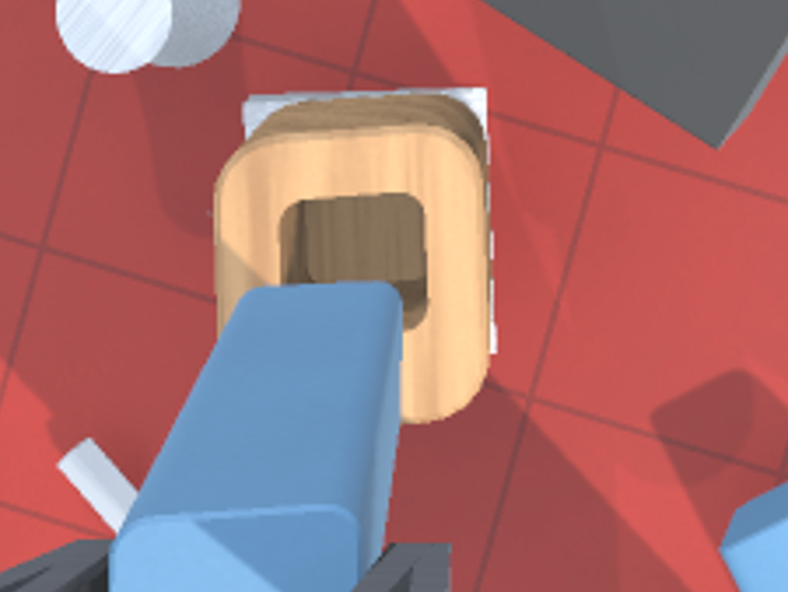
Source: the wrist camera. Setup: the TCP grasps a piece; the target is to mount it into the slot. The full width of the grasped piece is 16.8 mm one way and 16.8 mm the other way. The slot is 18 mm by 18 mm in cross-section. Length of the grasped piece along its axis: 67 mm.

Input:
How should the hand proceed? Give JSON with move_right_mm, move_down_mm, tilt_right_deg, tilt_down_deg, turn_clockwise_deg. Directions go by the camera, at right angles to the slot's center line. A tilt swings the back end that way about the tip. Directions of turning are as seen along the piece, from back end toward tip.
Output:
{"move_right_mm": -0.1, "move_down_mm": 0.1, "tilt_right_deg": -1, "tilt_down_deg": 0, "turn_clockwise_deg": -3}
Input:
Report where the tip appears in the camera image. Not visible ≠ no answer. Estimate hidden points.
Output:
(318, 363)
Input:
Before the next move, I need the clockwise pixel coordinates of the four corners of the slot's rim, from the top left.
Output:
(277, 201), (424, 190), (429, 329), (282, 343)
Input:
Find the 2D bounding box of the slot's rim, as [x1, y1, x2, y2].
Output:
[277, 190, 429, 343]
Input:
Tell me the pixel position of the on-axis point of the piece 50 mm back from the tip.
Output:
(263, 543)
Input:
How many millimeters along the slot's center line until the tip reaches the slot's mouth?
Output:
Can't tell exactly when looking along the axis: about 41 to 67 mm. A look from the side would help.
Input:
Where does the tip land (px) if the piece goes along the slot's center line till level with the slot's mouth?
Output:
(355, 265)
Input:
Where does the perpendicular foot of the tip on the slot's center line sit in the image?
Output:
(317, 364)
